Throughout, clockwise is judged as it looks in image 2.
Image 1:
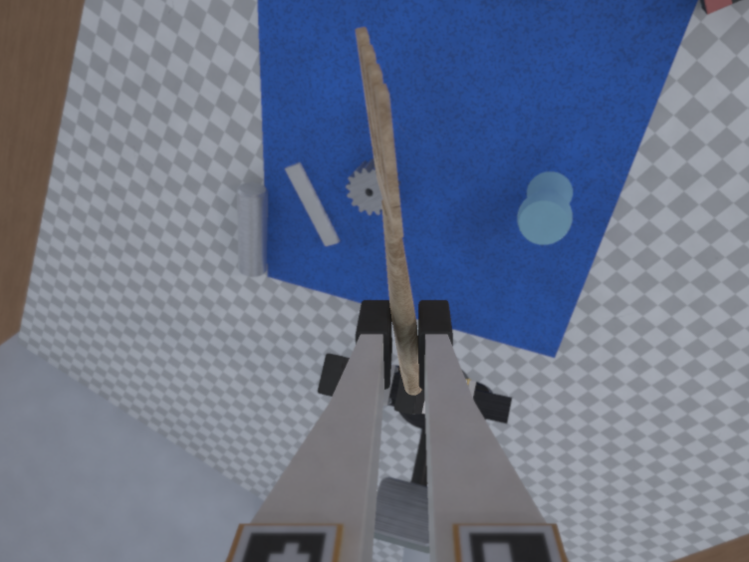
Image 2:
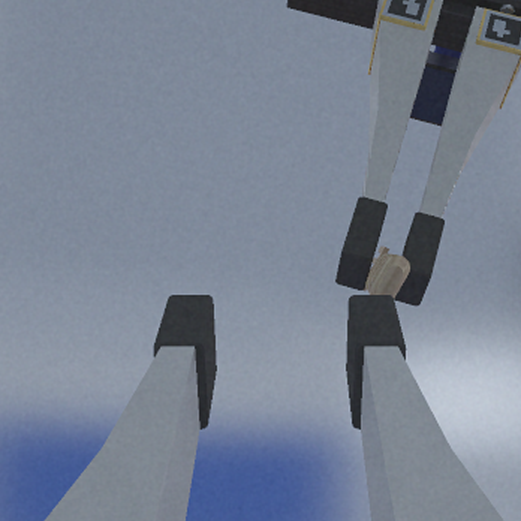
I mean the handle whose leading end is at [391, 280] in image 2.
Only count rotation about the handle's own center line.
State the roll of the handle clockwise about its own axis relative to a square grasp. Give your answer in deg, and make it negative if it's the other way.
14
